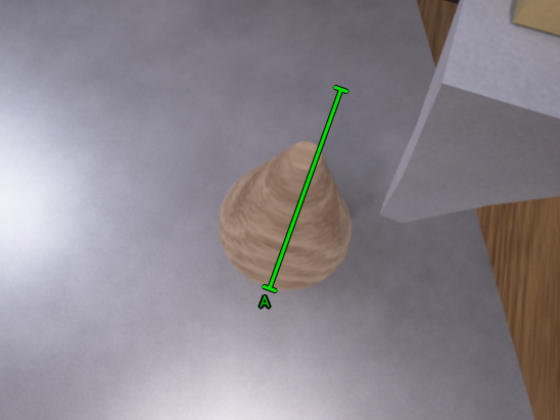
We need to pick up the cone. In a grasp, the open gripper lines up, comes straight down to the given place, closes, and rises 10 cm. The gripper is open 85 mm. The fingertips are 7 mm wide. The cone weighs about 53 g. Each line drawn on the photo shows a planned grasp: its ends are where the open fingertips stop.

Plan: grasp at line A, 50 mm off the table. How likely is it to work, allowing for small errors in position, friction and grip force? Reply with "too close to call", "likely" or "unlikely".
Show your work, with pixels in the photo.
Open fingertips: (269, 288) and (341, 89)
Way in: clear.
The fingers overlap it by 21 mm from their tips.
Width at the pads: 25 mm
Once gripped, the pads press on it about 20° from head-on.
Weight: about 53 g
Center of mass: (289, 208), 4 mm horizontally from the middle of where it's gripped
The pads can hold that.
Answer: likely
